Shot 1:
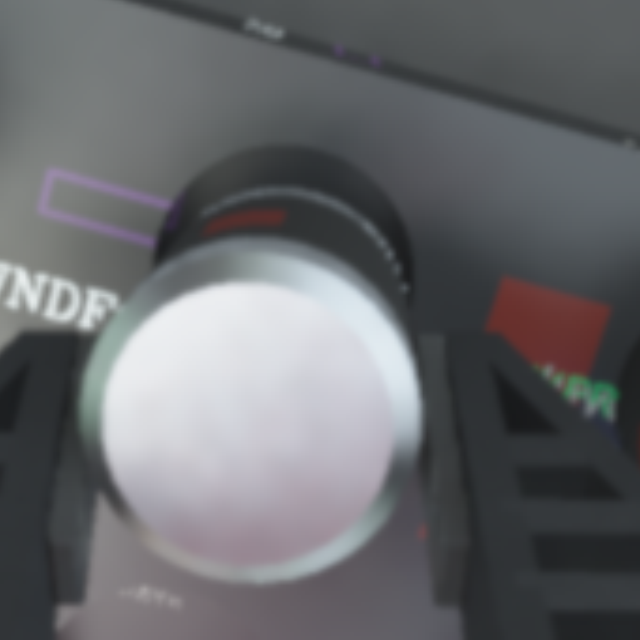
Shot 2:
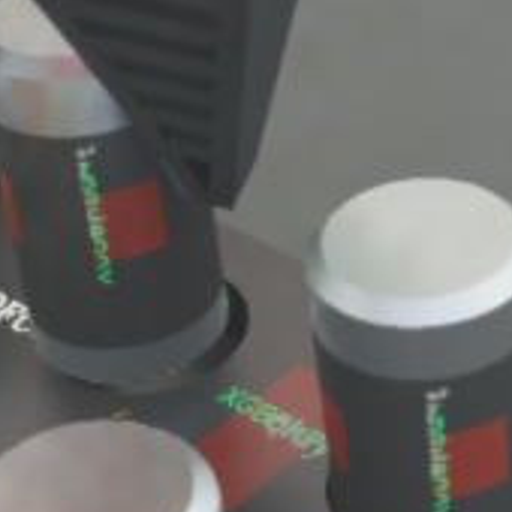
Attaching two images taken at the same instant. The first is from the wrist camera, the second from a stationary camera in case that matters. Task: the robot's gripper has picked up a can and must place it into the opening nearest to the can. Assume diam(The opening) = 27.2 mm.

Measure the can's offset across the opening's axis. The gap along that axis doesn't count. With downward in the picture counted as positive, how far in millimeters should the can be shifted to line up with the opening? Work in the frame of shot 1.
-3.3 mm
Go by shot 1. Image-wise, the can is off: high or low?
Low
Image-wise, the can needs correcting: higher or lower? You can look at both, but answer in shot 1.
Higher
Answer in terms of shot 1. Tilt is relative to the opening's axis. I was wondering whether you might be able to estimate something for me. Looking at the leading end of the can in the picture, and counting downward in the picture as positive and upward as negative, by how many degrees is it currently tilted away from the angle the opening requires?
+3°
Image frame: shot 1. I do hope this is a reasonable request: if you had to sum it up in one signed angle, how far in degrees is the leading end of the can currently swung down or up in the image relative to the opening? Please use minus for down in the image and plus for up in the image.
-3°
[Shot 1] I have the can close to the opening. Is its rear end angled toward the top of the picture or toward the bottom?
Top
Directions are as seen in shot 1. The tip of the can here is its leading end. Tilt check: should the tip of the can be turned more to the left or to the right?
left
